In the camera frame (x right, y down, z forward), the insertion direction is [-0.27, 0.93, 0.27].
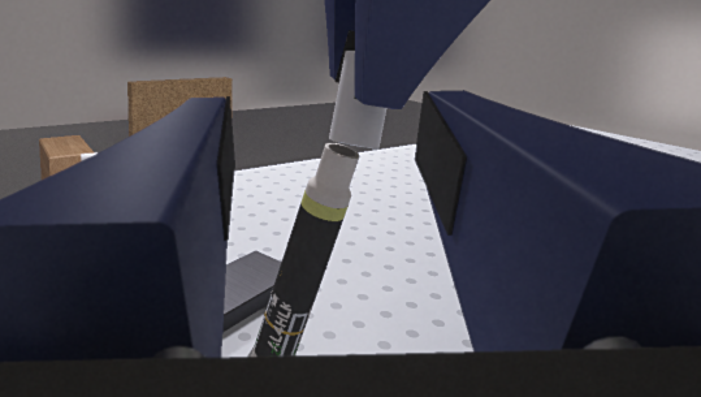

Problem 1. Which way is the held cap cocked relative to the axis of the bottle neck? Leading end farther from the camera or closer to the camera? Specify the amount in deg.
13 degrees closer
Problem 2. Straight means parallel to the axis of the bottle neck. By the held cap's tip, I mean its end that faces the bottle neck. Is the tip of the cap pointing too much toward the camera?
Yes
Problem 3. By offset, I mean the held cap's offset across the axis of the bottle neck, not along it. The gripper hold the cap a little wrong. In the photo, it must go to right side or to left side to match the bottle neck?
Left side
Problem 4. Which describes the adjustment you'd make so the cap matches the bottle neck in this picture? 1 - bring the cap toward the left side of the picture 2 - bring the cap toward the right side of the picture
1
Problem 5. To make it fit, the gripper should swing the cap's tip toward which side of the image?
Left
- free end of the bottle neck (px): (342, 150)
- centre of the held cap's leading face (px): (353, 144)
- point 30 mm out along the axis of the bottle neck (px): (369, 71)
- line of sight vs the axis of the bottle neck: 72 degrees
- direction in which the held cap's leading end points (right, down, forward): [-0.18, 0.98, 0.01]
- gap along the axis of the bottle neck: 4 mm
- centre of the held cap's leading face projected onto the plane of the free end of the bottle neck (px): (350, 153)
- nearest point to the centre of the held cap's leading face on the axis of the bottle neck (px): (345, 140)
